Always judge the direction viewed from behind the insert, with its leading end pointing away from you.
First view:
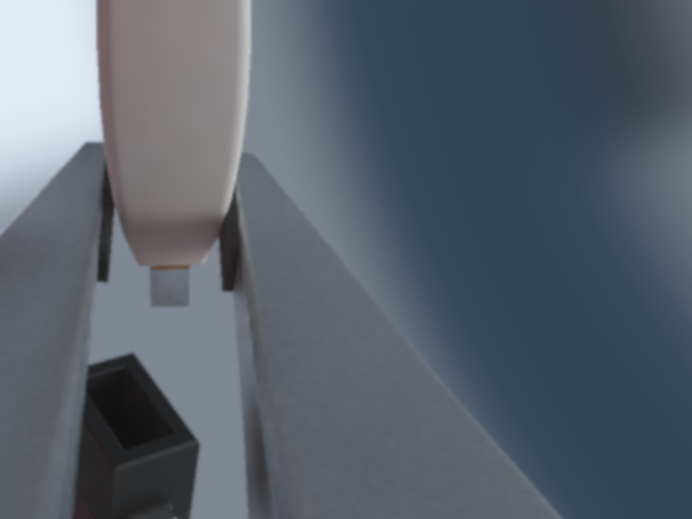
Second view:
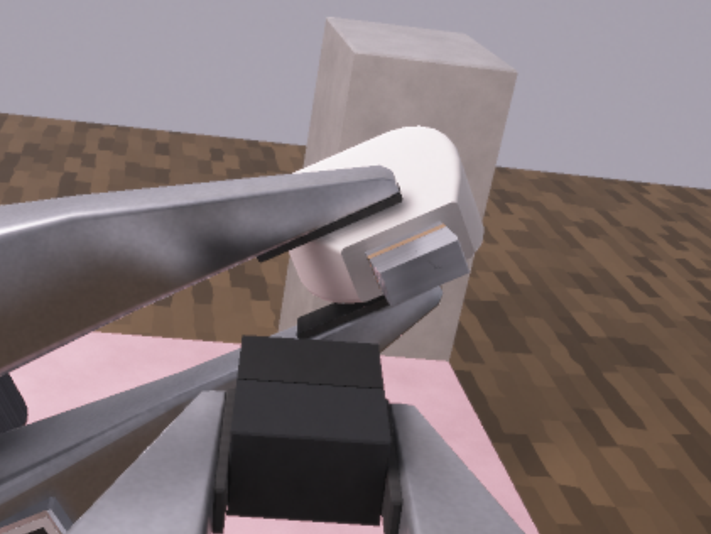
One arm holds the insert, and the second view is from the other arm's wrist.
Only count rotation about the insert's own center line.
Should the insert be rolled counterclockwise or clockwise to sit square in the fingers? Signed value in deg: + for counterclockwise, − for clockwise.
-3
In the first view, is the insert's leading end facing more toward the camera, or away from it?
away
